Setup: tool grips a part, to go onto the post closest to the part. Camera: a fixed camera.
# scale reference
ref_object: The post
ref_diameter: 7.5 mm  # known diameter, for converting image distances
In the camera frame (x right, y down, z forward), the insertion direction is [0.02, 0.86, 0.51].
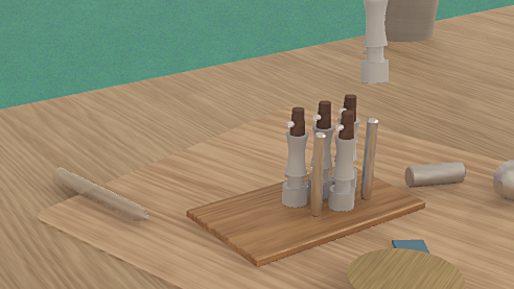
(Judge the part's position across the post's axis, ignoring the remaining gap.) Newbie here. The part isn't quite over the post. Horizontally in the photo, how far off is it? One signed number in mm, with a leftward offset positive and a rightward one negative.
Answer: +1.0 mm
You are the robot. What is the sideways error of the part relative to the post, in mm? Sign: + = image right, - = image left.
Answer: -1.0 mm
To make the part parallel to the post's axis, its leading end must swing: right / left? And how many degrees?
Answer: left, 4°
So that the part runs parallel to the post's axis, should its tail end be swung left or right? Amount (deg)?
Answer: right, 4°
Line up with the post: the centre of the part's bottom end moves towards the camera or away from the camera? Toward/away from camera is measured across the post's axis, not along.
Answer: away
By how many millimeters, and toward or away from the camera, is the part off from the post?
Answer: 3.2 mm toward the camera.
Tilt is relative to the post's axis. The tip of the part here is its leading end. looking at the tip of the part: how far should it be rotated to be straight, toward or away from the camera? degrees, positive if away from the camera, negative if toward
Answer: +8°
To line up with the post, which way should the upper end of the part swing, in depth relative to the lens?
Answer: Toward the lens
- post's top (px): [372, 119]
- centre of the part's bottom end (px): [374, 81]
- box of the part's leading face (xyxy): [360, 79, 388, 83]
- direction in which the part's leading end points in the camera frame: [0.06, 0.93, 0.37]
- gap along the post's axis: 26.2 mm
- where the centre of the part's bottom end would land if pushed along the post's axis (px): [370, 121]
